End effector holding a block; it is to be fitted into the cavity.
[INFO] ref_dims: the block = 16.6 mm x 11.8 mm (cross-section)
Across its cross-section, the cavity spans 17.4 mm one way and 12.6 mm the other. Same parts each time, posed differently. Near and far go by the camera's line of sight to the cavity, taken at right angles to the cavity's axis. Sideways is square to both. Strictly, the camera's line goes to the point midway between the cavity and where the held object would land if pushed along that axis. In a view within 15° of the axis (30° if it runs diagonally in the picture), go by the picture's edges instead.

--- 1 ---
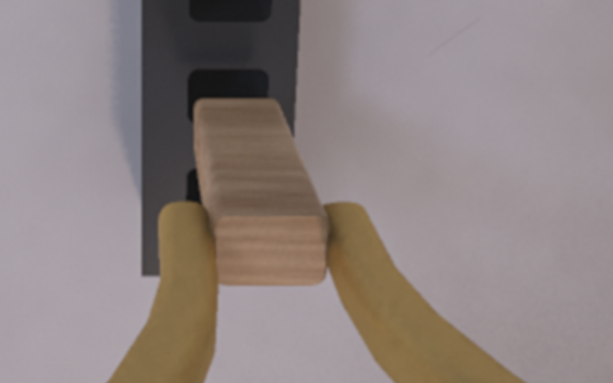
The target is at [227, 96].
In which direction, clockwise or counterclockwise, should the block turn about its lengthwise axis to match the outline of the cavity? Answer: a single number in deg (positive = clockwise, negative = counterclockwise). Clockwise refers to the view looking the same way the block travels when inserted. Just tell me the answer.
0

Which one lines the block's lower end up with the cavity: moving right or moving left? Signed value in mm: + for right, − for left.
0.0

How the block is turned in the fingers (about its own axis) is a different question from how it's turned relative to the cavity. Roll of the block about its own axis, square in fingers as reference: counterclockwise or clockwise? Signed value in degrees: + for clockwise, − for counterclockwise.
0

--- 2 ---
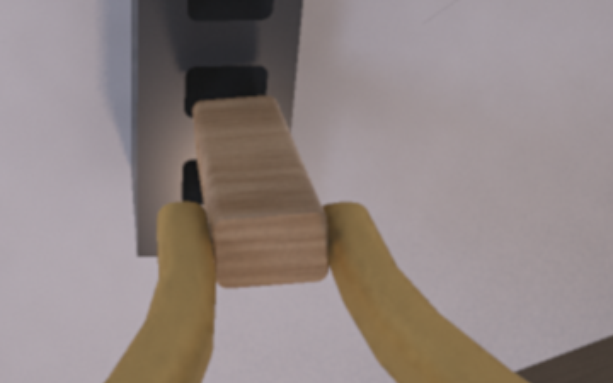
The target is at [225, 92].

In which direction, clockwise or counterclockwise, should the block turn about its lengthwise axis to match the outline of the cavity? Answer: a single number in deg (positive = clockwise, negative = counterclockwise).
5

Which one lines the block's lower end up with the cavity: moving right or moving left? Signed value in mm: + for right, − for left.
-0.2

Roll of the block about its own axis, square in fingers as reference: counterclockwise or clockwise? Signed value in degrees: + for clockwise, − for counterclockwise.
-5

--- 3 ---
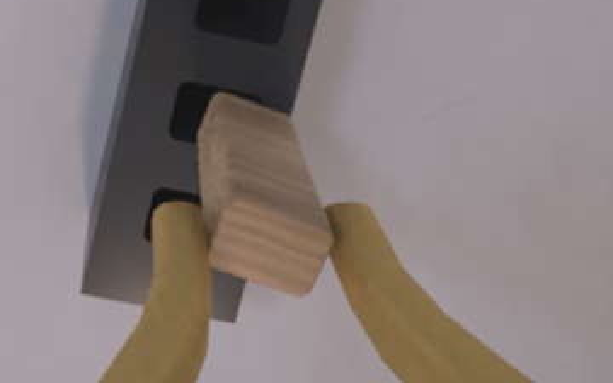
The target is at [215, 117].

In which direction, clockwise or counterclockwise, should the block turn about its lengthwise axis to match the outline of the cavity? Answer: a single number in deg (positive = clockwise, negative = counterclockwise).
-8

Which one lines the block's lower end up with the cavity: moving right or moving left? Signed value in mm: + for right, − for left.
-4.7

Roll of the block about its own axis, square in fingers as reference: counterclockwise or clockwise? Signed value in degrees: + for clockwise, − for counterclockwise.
20

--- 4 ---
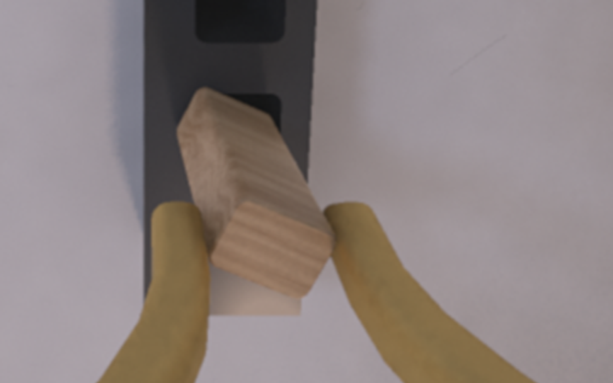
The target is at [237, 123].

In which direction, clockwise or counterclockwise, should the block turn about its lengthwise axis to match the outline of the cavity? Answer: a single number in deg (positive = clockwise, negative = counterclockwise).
-26

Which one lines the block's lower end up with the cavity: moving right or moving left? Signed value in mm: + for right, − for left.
2.7

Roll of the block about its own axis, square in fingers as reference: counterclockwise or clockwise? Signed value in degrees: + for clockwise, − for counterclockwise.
26

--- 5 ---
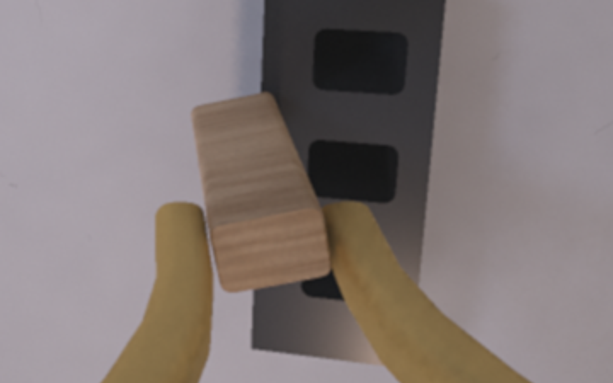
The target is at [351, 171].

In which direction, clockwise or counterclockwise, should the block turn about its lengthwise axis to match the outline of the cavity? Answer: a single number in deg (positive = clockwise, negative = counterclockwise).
12

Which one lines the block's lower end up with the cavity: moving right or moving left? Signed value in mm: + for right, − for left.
22.9

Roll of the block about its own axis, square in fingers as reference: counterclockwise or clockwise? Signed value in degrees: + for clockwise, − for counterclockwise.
-12

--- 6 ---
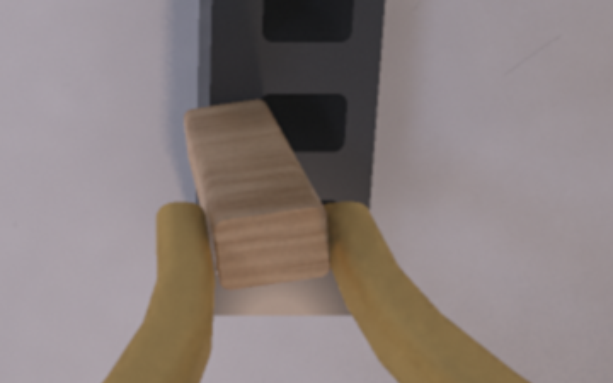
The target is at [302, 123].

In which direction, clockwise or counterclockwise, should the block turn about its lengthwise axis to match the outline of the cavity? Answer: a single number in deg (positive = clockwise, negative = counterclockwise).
8

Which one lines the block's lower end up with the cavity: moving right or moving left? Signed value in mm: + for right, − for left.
14.5

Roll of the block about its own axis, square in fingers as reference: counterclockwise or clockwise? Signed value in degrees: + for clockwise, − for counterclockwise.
-8

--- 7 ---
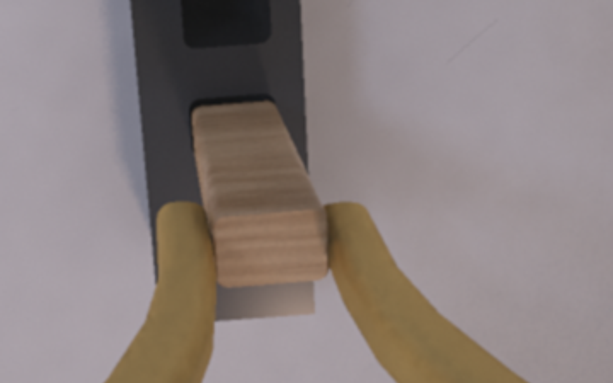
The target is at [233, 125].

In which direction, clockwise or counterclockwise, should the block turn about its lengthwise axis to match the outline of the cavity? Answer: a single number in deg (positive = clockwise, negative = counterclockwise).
0

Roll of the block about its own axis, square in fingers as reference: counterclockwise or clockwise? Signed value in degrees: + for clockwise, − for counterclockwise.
-5

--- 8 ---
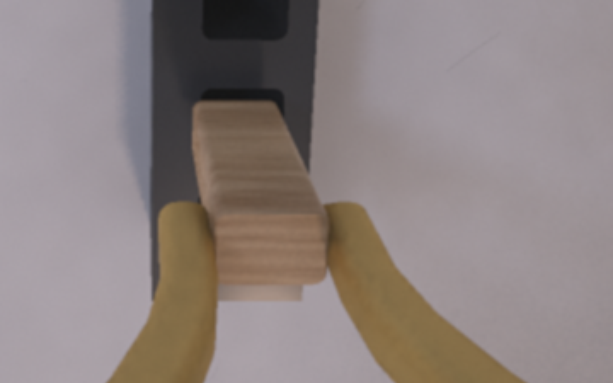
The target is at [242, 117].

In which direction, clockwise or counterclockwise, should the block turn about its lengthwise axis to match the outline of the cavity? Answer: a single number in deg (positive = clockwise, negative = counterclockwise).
0

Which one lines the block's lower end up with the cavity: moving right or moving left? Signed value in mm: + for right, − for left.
2.1

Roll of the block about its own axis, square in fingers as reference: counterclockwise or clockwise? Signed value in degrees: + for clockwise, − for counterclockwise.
0
